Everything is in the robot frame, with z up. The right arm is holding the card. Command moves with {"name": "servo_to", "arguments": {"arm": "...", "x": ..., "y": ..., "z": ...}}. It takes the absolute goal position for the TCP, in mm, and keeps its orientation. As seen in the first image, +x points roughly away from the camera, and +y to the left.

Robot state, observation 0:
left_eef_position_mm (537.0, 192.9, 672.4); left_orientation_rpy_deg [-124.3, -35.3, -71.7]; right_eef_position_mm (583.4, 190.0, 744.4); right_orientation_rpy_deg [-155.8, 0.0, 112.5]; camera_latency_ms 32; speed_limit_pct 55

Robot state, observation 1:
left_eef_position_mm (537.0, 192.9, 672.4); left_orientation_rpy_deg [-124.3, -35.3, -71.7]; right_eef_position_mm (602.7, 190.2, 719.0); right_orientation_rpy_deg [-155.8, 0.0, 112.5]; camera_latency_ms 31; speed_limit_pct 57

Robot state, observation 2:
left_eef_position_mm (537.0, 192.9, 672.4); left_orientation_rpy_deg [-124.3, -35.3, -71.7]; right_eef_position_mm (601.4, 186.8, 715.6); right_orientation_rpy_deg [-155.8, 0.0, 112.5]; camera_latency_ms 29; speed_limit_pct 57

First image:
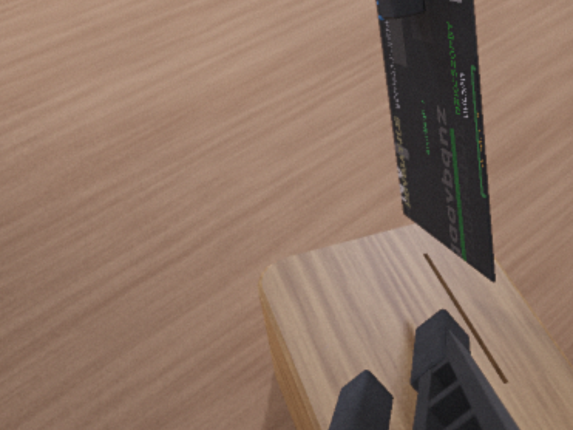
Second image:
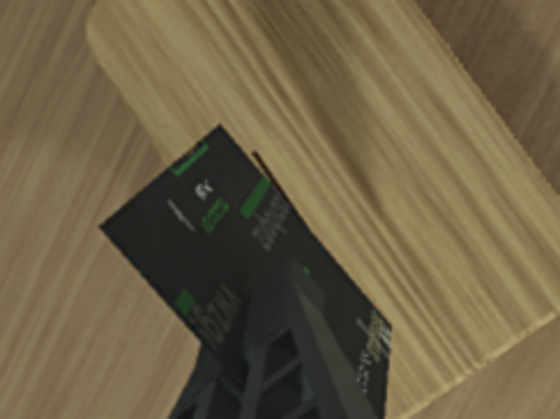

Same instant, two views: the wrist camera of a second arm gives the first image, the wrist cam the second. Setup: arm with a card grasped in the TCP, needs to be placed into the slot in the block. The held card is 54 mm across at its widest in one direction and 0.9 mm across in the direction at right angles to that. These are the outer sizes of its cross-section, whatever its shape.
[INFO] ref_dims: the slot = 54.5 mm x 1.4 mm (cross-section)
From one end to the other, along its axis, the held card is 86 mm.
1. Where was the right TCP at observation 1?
(602.7, 190.2, 719.0)

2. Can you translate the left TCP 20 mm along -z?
{"name": "servo_to", "arguments": {"arm": "left", "x": 537.0, "y": 192.9, "z": 652.4}}

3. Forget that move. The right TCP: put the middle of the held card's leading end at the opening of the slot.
{"name": "servo_to", "arguments": {"arm": "right", "x": 603.5, "y": 181.5, "z": 689.1}}
